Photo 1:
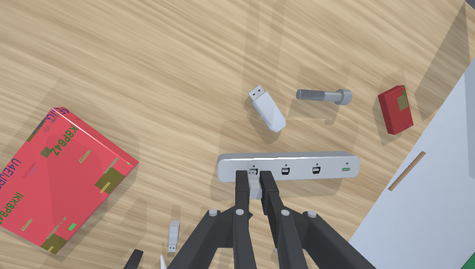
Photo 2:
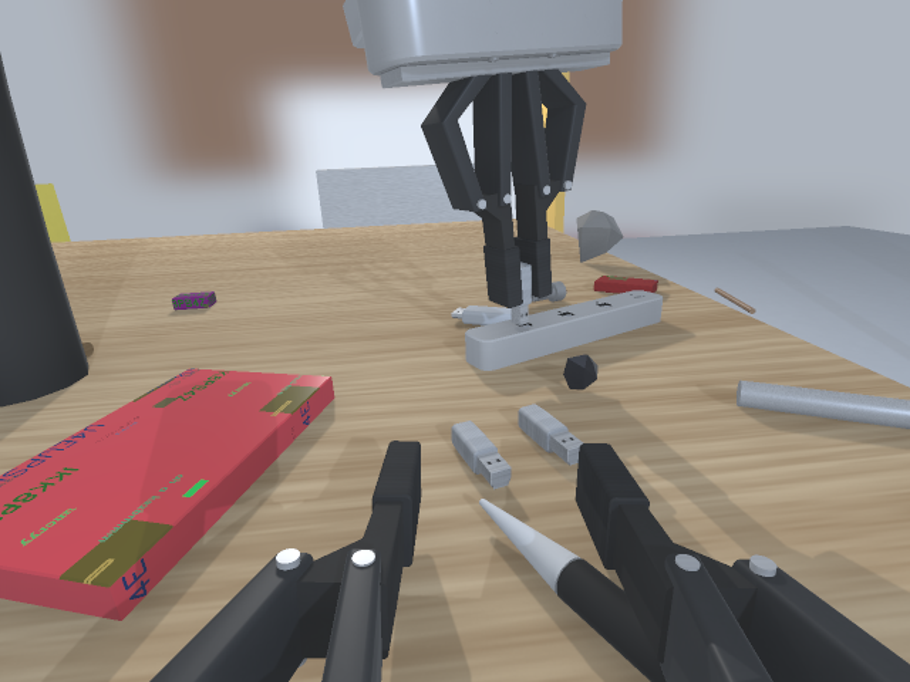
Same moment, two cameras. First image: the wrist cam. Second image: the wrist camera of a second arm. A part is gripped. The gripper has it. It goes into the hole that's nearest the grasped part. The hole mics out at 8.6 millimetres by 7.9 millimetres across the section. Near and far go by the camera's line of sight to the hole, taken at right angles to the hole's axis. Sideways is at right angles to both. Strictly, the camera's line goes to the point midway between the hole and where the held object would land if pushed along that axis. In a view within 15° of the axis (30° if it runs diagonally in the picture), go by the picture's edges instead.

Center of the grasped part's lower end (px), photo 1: [250, 173]
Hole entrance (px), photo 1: [253, 172]
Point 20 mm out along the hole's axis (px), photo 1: [257, 182]
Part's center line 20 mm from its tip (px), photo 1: [253, 184]
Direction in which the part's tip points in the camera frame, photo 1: [-0.06, -0.26, 0.96]
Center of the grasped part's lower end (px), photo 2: [520, 322]
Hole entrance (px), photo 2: [524, 324]
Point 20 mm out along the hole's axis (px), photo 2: [525, 292]
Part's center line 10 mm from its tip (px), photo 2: [520, 306]
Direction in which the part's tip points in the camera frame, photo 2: [0.05, 0.92, 0.40]
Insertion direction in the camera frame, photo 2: [0.04, 0.94, 0.35]
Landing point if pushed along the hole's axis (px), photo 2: [520, 326]
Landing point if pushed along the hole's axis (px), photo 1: [249, 172]
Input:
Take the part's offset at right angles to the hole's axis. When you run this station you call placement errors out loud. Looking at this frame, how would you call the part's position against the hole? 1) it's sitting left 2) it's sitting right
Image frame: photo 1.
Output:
1
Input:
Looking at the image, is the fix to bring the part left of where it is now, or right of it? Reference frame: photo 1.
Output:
The fix is to bring it right.
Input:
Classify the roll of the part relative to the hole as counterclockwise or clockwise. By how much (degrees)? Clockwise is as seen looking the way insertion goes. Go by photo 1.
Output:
Can't tell exactly from this view: somewhere between 11 degrees clockwise and 19 degrees counterclockwise. I'd look again from closer, or from another side.
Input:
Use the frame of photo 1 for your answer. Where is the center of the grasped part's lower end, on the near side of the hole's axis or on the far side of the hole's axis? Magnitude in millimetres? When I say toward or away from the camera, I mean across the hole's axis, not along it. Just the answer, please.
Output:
1.3 mm to the near side
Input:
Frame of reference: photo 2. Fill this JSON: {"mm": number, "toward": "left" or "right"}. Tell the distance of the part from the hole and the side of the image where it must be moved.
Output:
{"mm": 2.8, "toward": "right"}
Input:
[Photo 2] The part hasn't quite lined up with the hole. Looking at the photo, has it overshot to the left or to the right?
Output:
It has overshot to the left.
